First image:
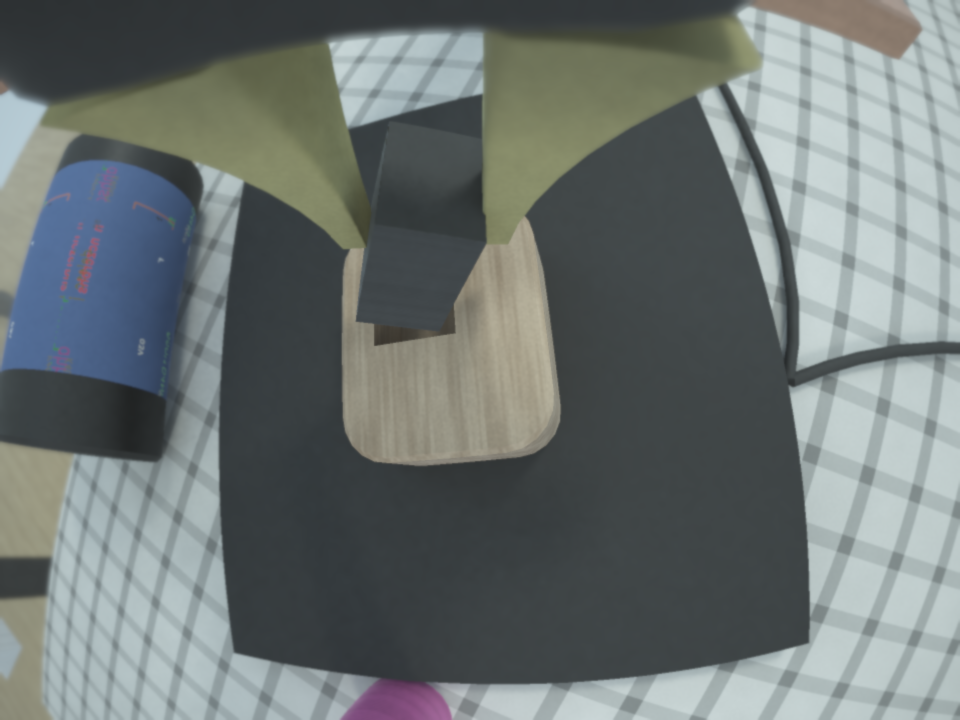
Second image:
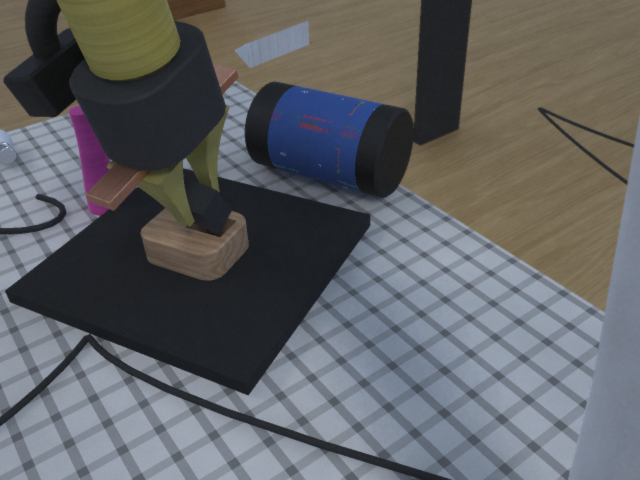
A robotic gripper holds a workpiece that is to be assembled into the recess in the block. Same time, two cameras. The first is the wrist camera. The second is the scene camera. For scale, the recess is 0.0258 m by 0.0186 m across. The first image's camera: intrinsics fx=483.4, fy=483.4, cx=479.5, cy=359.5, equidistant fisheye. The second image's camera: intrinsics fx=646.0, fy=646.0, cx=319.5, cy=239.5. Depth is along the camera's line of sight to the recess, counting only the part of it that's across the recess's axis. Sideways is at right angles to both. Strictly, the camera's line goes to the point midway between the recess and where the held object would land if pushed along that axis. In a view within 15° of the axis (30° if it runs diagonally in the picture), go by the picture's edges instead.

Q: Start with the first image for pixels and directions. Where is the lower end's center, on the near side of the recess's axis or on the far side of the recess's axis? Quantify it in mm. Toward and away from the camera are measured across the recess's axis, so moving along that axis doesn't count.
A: near side, 0.5 mm

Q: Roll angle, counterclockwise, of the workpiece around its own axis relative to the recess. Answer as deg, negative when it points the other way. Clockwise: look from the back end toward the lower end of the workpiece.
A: -4

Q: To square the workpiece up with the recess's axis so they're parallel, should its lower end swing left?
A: no

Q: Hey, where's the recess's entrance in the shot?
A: x=411, y=284

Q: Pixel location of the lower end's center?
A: x=401, y=276

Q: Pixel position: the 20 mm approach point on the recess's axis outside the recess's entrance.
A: x=373, y=244

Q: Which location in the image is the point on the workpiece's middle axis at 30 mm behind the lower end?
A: x=434, y=176

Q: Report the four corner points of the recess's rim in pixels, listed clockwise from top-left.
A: x=373, y=242, x=448, y=226, x=455, y=333, x=374, y=346

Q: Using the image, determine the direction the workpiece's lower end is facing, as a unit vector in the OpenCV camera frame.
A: [-0.31, 0.39, 0.87]

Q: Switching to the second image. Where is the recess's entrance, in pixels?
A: x=211, y=224

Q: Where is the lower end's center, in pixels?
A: x=208, y=215

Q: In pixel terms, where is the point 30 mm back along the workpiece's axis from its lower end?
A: x=192, y=195

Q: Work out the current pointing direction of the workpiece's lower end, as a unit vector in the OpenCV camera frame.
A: [0.15, 0.34, 0.93]

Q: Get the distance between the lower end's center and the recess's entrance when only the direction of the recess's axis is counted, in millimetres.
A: 6.4 mm

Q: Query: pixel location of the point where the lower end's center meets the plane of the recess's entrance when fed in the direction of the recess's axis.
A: x=210, y=223

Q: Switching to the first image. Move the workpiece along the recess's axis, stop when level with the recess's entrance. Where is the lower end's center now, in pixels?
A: x=411, y=287

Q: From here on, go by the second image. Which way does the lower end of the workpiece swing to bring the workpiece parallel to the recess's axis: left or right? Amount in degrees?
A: left, 14 degrees

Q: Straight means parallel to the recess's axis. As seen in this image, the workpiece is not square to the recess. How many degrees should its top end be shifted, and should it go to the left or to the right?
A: 14 degrees, to the right
